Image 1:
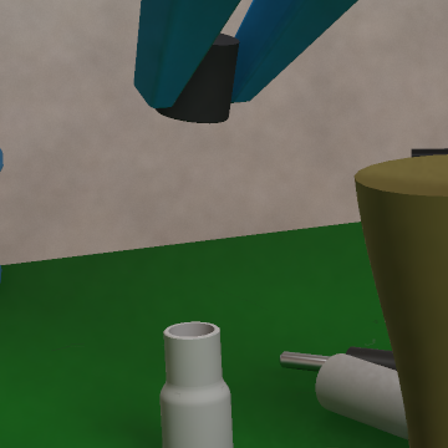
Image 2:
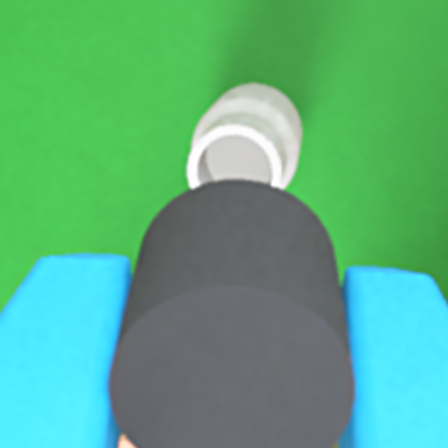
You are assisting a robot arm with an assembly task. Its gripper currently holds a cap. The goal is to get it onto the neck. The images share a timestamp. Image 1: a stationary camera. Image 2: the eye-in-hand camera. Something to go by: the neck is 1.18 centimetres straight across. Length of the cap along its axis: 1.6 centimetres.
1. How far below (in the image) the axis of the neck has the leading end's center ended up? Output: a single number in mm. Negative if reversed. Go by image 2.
-1.5
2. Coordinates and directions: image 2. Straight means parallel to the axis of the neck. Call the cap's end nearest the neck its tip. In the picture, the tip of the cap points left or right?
left
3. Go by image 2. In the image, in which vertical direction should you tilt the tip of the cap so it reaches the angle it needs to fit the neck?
Down
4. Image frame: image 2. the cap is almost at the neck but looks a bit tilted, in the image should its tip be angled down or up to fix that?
its tip should be angled down.
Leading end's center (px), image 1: (191, 113)
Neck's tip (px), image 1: (191, 329)
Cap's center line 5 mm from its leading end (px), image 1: (194, 90)
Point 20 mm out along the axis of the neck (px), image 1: (186, 236)
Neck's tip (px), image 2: (234, 172)
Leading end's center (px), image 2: (237, 270)
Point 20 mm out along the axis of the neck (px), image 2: (215, 211)
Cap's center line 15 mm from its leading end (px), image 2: (232, 381)
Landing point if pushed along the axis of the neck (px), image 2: (272, 160)
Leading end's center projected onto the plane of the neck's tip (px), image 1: (202, 323)
